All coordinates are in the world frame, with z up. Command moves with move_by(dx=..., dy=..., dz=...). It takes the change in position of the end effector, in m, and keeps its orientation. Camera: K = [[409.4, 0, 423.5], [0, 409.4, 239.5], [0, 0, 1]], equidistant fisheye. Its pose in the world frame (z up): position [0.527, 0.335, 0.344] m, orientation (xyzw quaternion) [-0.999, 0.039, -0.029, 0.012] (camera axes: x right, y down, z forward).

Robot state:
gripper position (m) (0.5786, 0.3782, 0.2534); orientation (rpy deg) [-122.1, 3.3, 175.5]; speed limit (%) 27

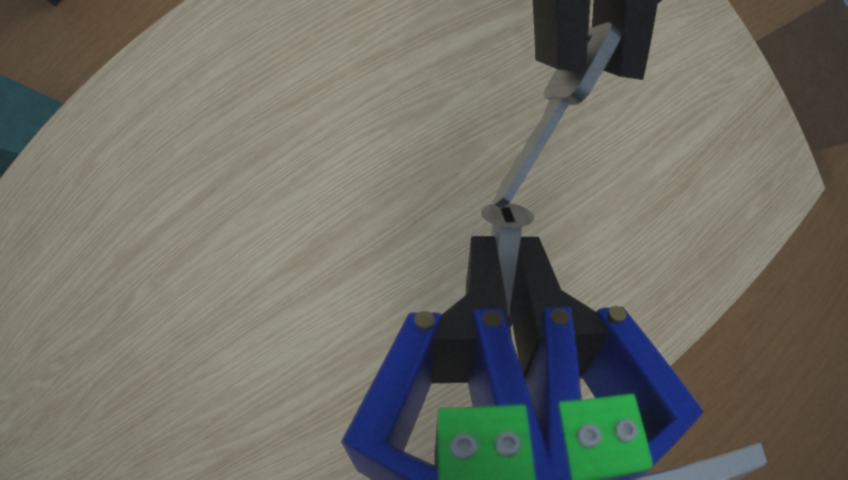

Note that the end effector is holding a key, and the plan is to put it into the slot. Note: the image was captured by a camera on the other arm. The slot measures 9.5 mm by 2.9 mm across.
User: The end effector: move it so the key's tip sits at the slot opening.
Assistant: move_by(dx=0.0043, dy=-0.0021, dz=-0.0056)
